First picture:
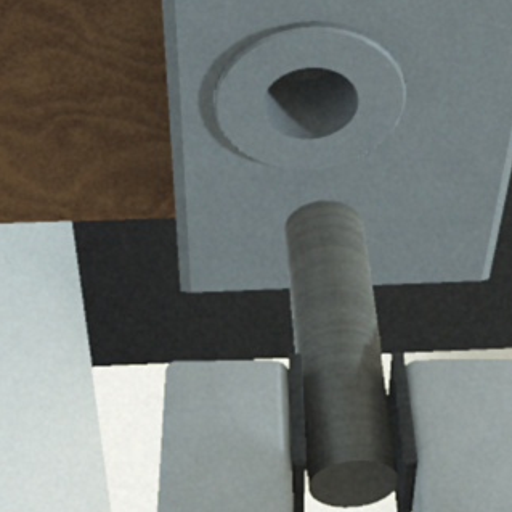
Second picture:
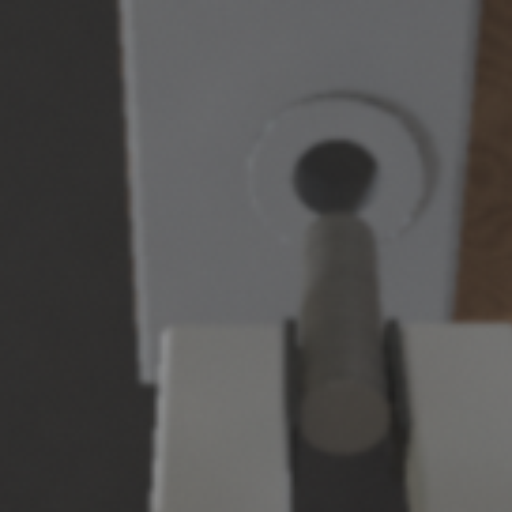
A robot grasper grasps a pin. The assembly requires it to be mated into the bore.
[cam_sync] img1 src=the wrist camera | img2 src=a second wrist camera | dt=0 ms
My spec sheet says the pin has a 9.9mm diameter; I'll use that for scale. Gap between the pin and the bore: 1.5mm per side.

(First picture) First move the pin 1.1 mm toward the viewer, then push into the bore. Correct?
Yes. It's already straight, so go ahead.

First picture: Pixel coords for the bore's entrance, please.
(310, 104)

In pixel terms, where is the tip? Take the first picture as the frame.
(323, 227)

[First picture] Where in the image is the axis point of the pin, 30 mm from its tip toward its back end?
(347, 429)

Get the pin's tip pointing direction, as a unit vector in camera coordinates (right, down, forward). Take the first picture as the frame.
[-0.09, -0.78, 0.62]

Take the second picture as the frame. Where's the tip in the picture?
(339, 245)

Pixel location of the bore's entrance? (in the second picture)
(336, 179)

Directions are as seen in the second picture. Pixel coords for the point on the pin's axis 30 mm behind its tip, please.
(342, 379)

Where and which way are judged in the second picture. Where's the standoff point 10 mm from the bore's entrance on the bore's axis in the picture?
(337, 212)

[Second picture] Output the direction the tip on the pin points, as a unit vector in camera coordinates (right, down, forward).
[0.00, -0.52, 0.86]

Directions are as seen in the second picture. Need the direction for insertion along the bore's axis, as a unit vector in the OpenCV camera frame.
[-0.01, -0.52, 0.85]

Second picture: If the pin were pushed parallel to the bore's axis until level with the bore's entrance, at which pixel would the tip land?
(336, 172)

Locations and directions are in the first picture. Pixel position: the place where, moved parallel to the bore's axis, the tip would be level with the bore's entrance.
(310, 110)

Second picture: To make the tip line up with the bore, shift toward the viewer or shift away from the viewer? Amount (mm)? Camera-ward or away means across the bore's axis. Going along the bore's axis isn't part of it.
away, 1.1 mm

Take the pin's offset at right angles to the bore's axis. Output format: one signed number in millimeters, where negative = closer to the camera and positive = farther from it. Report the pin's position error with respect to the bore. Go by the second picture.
-1.1
